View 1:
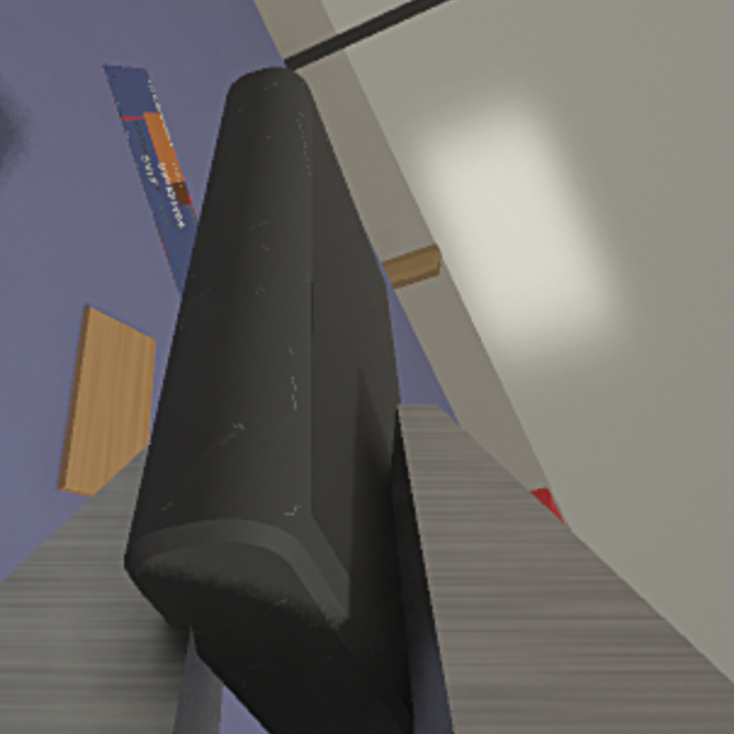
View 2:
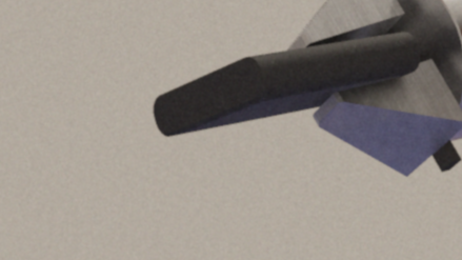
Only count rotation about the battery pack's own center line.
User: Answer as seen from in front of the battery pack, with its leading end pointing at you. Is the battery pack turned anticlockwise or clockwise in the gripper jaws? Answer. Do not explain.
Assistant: Clockwise

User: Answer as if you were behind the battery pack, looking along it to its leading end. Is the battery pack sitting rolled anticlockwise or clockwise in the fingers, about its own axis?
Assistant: Anticlockwise

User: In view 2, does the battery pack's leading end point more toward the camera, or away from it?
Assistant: Toward

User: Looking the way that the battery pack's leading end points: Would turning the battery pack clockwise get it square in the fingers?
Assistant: Yes
